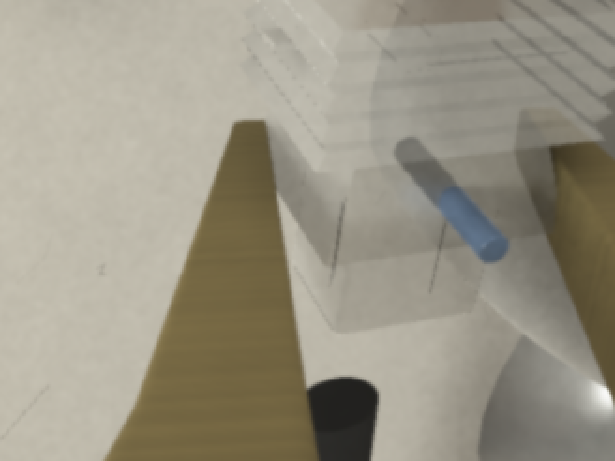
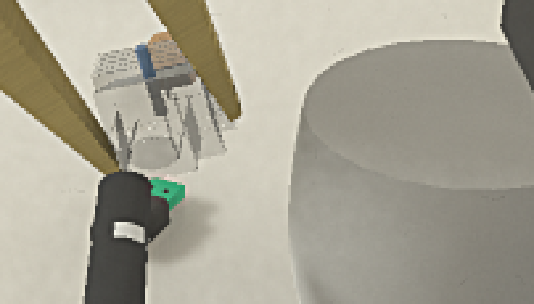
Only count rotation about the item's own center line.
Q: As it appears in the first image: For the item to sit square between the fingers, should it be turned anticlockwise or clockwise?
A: clockwise
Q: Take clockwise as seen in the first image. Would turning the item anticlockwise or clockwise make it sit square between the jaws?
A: clockwise
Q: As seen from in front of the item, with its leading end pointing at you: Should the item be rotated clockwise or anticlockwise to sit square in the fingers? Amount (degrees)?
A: anticlockwise, 16°
